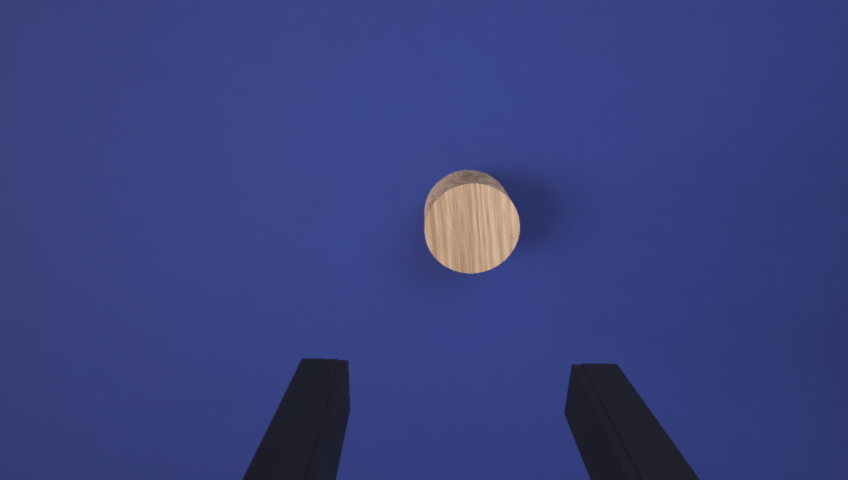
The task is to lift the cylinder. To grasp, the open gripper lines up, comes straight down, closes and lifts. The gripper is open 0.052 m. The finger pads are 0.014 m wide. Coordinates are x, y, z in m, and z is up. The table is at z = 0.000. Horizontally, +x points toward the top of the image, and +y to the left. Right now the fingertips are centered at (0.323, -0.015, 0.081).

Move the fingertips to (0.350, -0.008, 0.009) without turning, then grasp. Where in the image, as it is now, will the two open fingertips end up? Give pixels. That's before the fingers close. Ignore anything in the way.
(354, 194) and (499, 197)

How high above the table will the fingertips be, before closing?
0.009 m

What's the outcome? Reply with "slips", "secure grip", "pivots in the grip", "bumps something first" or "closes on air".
bumps something first

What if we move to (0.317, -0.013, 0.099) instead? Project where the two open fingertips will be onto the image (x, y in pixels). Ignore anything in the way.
(329, 463) and (578, 467)

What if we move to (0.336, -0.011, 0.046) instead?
(351, 272) and (526, 275)
